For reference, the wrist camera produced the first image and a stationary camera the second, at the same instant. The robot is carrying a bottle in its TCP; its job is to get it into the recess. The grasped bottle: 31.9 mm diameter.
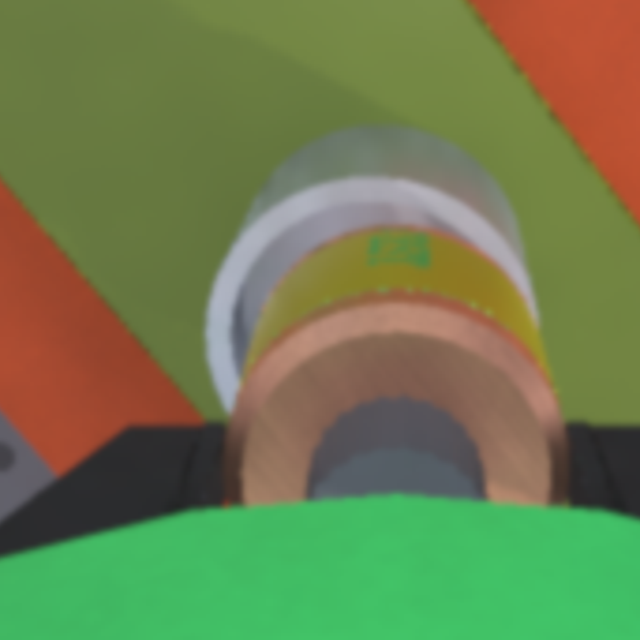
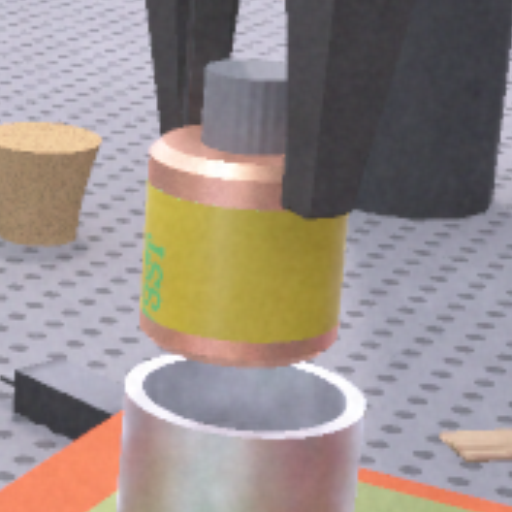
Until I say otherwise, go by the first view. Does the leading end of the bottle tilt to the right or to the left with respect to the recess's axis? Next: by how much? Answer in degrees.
1° left

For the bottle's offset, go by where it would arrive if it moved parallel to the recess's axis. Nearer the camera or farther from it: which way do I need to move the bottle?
Farther from it.

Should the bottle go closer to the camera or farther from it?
Farther
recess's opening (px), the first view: (372, 339)
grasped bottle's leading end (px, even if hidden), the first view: (396, 358)
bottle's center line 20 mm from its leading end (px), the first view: (396, 425)
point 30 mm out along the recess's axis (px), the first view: (360, 437)
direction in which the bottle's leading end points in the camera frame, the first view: [0.00, -0.23, 0.97]
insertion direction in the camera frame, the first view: [0.02, -0.23, 0.97]
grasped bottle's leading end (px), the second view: (236, 339)
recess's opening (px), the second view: (244, 392)
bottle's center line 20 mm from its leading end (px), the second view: (245, 221)
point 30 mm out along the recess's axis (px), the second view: (260, 217)
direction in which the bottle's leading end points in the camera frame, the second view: [-0.02, 0.96, 0.29]
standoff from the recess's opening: 0.83 cm
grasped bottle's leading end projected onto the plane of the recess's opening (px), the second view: (232, 386)
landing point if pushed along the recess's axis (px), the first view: (397, 334)

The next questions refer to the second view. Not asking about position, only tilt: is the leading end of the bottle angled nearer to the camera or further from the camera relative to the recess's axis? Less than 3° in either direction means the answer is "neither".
neither
